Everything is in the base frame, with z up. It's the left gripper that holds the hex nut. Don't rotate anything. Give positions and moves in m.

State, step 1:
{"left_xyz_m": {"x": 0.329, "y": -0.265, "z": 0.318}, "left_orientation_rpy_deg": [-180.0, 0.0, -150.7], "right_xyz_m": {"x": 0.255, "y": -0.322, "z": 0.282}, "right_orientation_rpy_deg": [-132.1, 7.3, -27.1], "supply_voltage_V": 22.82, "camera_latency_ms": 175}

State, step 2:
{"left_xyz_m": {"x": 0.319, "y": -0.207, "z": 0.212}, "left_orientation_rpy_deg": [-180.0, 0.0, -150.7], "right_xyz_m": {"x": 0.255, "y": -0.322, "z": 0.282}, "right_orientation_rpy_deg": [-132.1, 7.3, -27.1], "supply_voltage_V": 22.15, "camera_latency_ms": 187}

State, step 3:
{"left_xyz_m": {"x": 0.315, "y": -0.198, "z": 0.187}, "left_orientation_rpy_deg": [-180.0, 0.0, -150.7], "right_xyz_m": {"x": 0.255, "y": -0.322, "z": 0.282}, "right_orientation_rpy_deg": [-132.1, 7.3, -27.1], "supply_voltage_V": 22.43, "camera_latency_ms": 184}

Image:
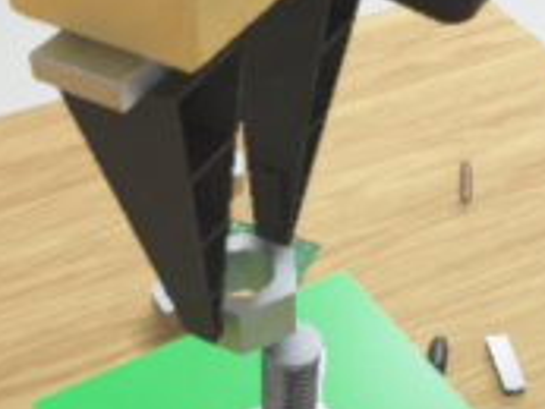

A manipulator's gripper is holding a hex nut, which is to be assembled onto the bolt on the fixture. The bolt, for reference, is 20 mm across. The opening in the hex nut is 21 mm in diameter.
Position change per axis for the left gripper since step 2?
{"x": -0.004, "y": 0.009, "z": -0.025}
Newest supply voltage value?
22.43 V
